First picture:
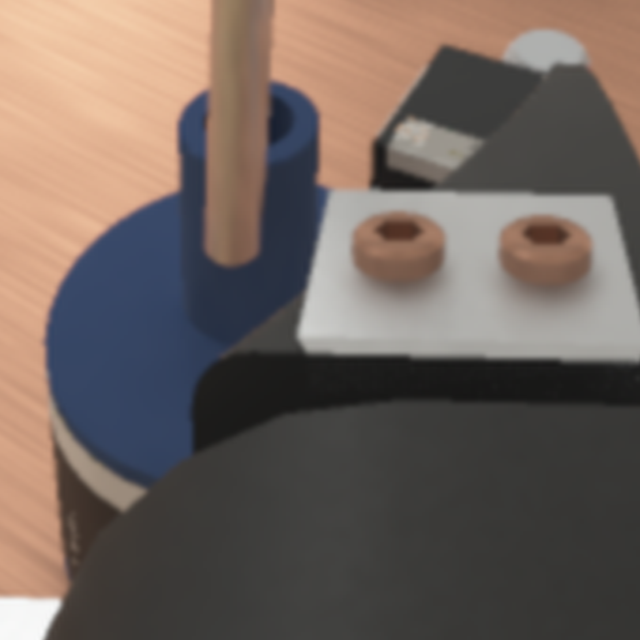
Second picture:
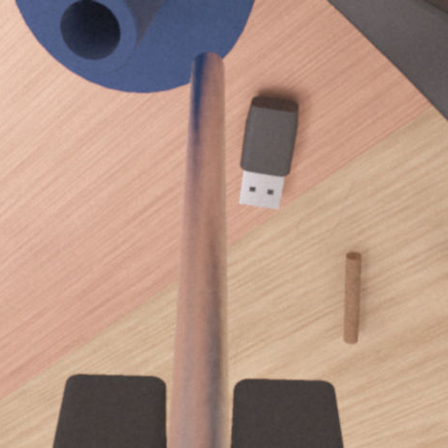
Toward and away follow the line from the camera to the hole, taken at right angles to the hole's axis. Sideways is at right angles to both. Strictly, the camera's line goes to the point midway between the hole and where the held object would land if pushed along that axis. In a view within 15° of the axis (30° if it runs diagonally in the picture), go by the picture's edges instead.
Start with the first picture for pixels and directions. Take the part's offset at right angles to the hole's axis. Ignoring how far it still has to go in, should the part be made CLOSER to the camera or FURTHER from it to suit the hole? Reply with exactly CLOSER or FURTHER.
FURTHER
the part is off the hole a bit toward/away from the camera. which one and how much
toward, 23.8 mm
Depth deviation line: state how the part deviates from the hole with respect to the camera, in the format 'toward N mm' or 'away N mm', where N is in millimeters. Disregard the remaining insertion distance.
toward 23.8 mm
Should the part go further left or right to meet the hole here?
right
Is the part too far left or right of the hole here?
left
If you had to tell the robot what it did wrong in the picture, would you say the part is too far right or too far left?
I'd say it's too far left.
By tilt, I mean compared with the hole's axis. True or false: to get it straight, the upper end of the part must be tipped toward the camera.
False
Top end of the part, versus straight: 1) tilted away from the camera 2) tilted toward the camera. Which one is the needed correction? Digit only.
1
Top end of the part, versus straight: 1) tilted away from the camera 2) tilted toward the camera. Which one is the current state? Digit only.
2
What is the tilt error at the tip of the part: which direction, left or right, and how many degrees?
Left, 2°
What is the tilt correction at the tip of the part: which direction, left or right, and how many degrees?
Right, 2°
